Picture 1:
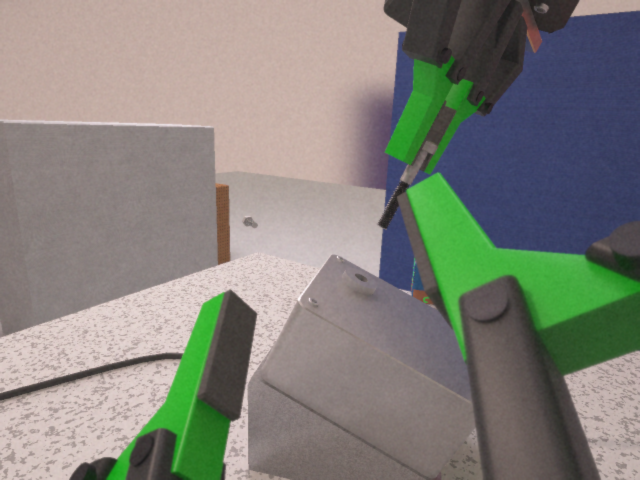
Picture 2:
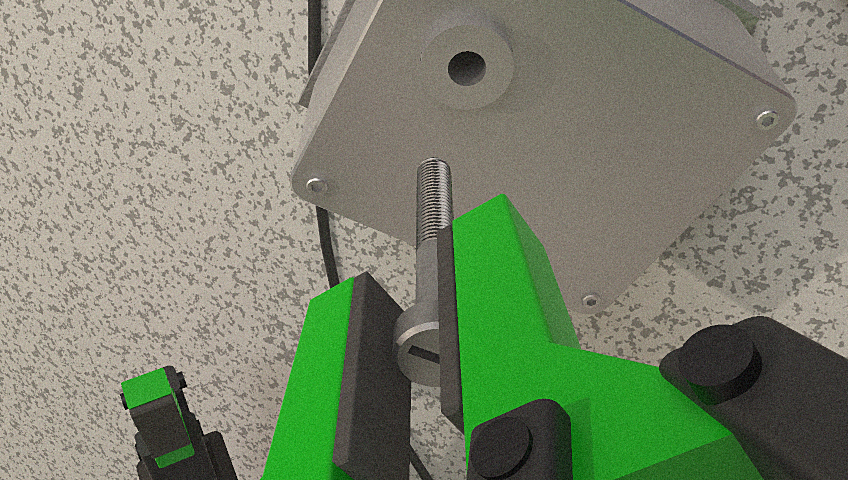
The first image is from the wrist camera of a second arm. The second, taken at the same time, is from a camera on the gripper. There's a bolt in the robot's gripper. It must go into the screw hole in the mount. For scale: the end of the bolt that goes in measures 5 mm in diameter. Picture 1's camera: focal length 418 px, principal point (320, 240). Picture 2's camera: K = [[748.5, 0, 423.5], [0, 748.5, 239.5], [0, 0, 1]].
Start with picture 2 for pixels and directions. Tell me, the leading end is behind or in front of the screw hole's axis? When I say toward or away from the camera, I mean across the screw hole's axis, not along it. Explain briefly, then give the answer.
Picture 2: leading end at (433, 171), screw hole at (467, 68)
Picture 1: leading end at (381, 226), screw hole at (361, 277)
Let g be the gap along the axis, d the offset away from picture 2's camera, and s the offset to the right in picture 2
s ≈ -5.4 mm
In picture 2 it looks 14.2 mm out along the axis: 0.47 g + 0.88 d + 0.04 s = 14.2
In picture 1 it looks 22.2 mm out along the axis: 0.93 g - 0.3 d + 0.2 s = 22.2
Solving: g = 25.9 mm, d = 2.6 mm
Answer: Behind
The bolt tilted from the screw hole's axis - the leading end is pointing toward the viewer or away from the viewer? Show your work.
If it were straight, the bolt would be seen about 35° from end-on
It's seen about 31° from end-on
Its back end leans 35 - 31 = 4° toward the viewer, so its leading end points away from the viewer
Answer: Away
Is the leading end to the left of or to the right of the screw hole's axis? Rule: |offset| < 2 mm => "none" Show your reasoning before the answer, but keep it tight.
Leading end at (433, 171), screw hole at (467, 68)
Gap along the axis ≈ 25.8 mm
Pushed straight in, it lands at (435, 83)
Its miss has a component of 31.9 px to the left
Scale that way ≈ 5.89 px/mm
Offset = 31.9 / 5.89 = 5.4 mm
Answer: Left
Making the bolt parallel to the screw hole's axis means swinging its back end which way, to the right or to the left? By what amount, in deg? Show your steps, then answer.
Leading end at (433, 171)
30 mm back along its center line: (436, 307)
If it were straight, that would be at (431, 323)
The difference has a component of 6.0 px to the right
At about 8.78 px/mm, that's 6.0 / 8.78 = 0.7 mm
Its back end leans asin(0.7 / 30) = 1° that way, so its leading end points to the left
Answer: 1 degree left
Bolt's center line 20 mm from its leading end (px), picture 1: (405, 182)
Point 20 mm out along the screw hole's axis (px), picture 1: (383, 239)
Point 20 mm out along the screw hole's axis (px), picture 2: (470, 133)
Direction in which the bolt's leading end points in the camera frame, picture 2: [0.00, -0.59, 0.81]
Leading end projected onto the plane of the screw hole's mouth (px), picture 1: (352, 277)
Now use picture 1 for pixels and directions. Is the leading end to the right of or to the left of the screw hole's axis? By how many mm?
3.2 mm left
